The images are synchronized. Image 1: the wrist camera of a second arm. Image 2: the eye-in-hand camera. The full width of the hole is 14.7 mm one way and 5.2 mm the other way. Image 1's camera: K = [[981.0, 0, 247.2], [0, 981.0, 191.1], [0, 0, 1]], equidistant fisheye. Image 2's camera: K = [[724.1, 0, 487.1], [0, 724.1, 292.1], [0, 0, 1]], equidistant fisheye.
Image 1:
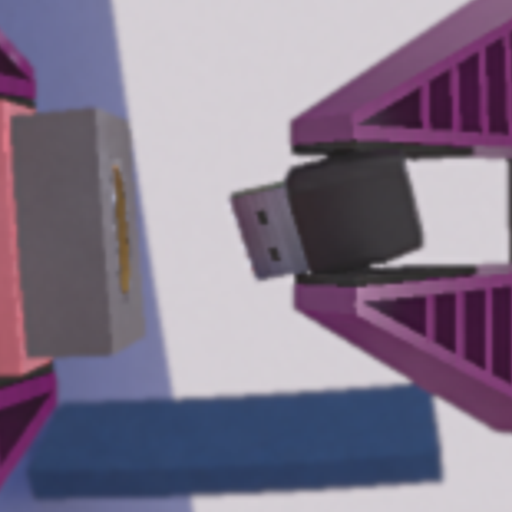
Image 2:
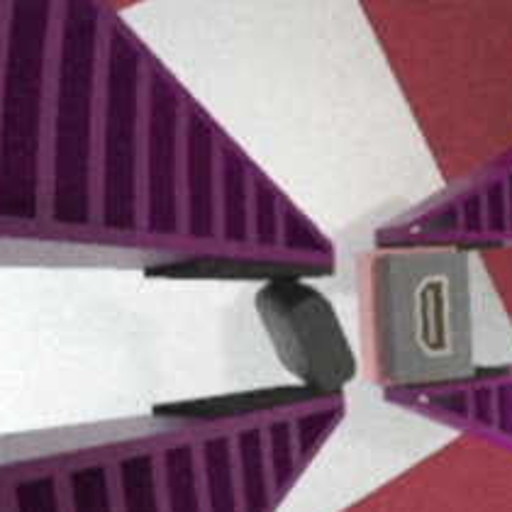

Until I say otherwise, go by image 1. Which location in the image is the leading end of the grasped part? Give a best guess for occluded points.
(243, 235)

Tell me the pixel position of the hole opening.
(122, 230)

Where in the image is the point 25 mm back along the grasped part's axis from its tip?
(405, 199)

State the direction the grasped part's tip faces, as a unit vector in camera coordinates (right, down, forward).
[-0.94, 0.22, 0.26]

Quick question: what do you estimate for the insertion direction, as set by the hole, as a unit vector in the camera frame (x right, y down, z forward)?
[-0.99, 0.08, 0.10]

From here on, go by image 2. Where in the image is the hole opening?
(432, 316)

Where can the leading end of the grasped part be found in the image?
(273, 317)

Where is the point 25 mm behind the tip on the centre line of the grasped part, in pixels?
(322, 342)

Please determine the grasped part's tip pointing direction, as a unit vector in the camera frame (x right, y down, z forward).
[-0.56, -0.12, 0.82]

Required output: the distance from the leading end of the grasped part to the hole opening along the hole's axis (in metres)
0.0105 m

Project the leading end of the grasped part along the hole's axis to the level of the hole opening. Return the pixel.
(266, 316)

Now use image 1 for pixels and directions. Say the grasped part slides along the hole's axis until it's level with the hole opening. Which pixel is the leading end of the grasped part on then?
(175, 240)

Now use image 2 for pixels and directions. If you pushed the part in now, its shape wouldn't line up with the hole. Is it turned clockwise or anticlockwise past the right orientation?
It's turned anticlockwise past it.

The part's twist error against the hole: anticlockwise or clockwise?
The twist error is anticlockwise.

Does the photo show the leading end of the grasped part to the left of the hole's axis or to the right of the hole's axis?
Left

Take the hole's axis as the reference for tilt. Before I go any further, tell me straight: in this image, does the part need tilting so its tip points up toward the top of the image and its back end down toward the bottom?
No

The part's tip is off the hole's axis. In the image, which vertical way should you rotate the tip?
Down

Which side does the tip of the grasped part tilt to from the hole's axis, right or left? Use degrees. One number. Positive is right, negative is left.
-10

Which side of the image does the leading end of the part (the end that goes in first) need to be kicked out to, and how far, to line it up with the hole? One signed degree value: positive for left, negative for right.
-10°

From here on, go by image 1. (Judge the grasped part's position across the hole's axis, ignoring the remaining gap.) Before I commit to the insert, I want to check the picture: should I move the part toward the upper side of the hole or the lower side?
Move it toward the upper side in the picture.

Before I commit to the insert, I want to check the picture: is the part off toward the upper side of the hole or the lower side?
It's off toward the lower side in the picture.

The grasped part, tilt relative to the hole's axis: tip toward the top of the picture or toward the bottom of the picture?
Down

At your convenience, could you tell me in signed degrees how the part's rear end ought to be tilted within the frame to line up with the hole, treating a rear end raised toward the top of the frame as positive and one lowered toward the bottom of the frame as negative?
-8°
